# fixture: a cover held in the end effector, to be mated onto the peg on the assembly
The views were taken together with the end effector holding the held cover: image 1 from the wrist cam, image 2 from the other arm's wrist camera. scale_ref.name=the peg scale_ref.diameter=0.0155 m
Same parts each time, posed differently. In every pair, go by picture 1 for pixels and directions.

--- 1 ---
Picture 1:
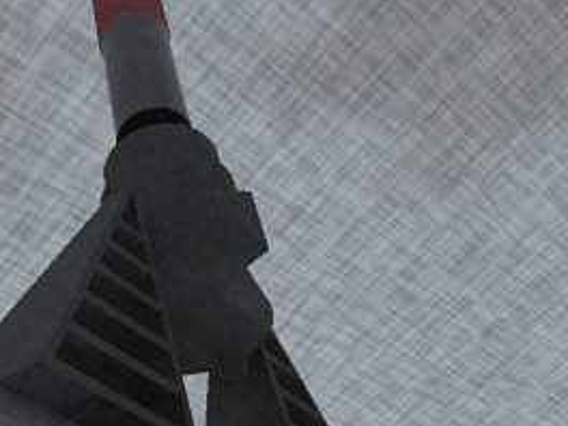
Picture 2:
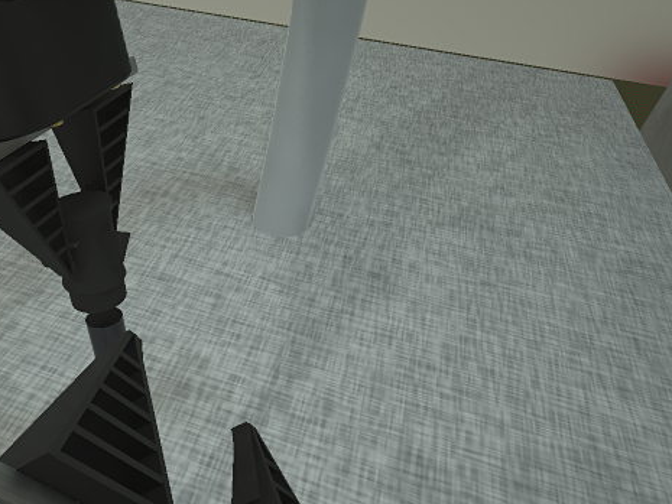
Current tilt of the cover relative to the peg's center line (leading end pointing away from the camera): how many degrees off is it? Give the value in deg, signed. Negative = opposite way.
0

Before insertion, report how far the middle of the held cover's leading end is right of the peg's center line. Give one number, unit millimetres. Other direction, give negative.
0.0

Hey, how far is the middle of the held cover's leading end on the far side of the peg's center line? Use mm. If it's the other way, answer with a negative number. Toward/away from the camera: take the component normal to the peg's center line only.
0.0

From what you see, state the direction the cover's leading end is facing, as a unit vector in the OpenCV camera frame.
[-0.07, -0.71, 0.70]

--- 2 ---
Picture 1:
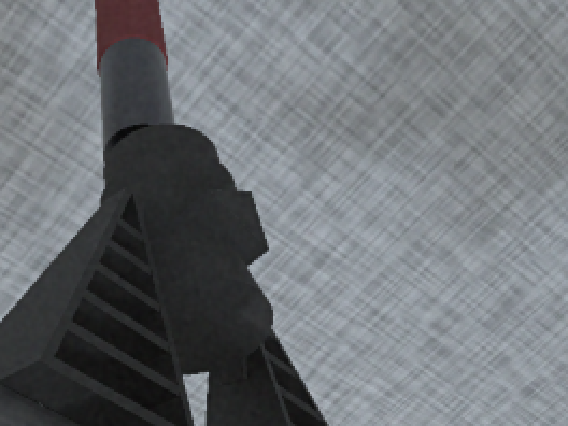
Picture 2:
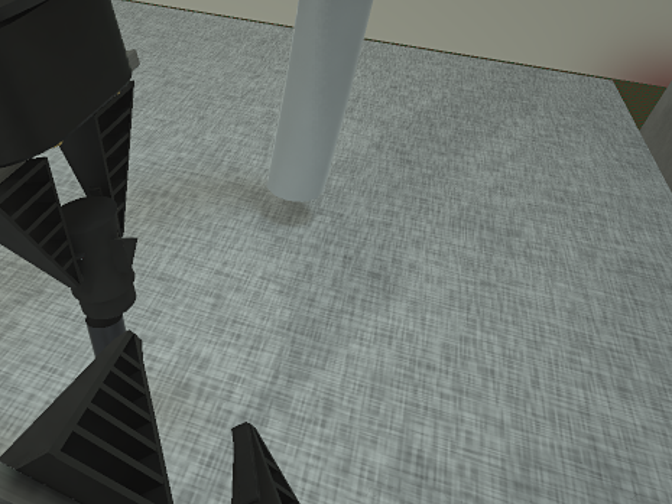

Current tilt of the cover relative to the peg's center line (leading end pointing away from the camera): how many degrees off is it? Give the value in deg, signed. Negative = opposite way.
-4

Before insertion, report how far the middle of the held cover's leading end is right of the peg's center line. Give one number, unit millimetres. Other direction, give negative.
3.6

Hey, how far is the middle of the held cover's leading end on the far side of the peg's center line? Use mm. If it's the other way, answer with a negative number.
-2.5

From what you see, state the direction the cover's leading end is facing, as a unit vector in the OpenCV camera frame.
[-0.07, -0.71, 0.70]

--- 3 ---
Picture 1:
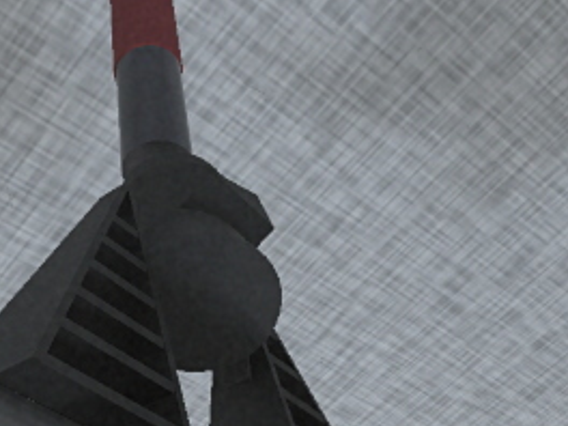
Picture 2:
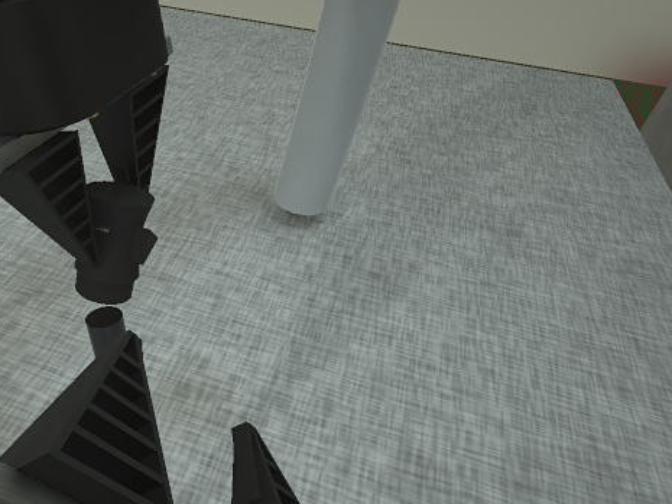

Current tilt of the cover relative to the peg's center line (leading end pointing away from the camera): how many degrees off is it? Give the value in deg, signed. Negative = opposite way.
20

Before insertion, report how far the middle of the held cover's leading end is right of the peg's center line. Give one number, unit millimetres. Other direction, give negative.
2.2

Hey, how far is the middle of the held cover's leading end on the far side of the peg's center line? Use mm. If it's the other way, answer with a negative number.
-1.7

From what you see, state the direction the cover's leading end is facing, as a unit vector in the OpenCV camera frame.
[-0.02, -0.43, 0.90]

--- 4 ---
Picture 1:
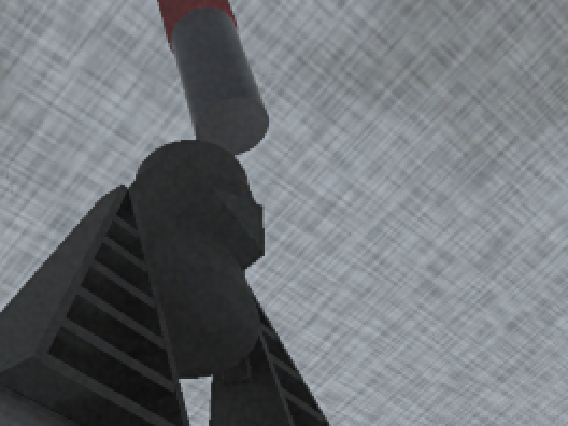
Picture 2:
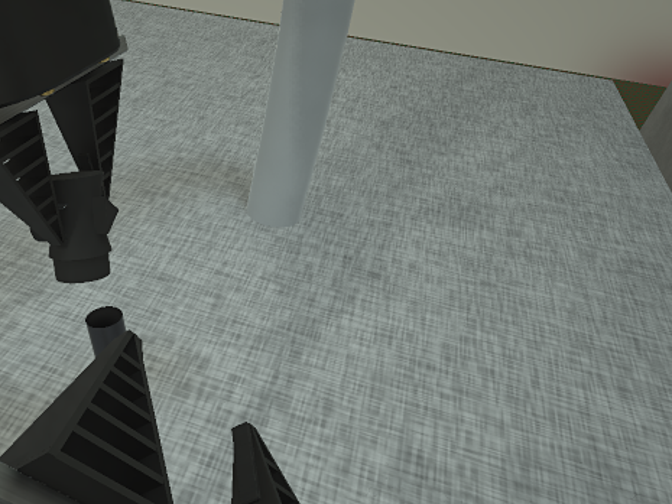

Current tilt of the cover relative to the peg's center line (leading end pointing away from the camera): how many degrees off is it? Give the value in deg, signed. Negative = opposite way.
12

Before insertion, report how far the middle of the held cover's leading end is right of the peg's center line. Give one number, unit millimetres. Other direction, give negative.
-11.1

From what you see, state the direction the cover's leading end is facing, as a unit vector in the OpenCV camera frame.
[0.15, -0.59, 0.79]
